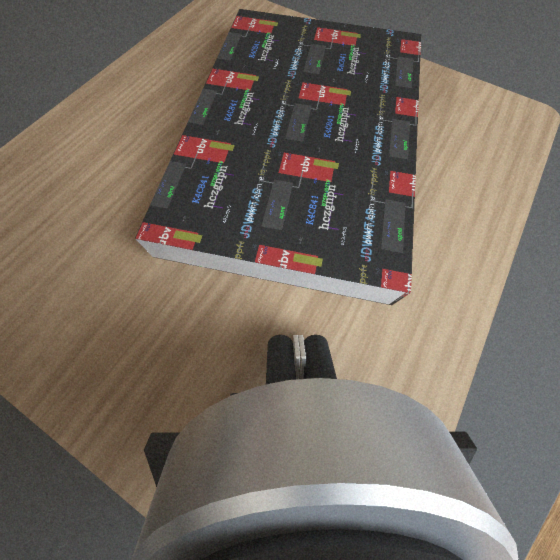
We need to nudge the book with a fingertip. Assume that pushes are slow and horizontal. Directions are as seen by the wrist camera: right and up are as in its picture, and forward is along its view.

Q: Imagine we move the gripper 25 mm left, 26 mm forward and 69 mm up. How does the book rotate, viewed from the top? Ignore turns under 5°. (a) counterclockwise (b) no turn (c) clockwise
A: c

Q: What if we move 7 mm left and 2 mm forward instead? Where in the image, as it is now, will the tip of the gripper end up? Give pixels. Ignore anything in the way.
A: [281, 349]

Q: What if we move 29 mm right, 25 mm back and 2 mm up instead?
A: [376, 364]

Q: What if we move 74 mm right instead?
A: [452, 351]

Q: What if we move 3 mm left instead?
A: [290, 350]
